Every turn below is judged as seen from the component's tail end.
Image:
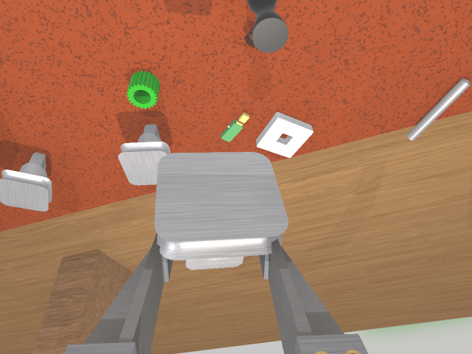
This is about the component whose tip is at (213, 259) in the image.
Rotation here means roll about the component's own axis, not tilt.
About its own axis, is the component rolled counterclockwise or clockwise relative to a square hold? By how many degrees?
counterclockwise, 5 deg
